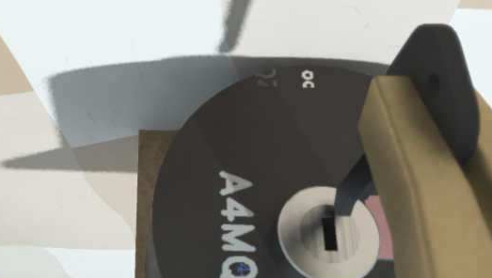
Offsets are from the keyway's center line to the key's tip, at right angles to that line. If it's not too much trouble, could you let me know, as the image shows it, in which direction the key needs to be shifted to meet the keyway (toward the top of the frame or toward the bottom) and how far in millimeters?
Toward the bottom of the frame, 4.8 mm

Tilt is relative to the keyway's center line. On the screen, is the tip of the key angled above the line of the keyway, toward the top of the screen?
No

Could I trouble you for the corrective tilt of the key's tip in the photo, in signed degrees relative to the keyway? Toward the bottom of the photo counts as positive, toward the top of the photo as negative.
-2°

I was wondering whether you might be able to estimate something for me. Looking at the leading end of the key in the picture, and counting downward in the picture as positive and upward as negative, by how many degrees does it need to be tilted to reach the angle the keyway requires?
-2°

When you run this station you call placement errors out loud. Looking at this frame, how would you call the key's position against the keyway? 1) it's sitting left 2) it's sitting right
2

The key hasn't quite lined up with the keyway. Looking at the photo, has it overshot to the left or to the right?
It has overshot to the right.

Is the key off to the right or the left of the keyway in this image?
The right
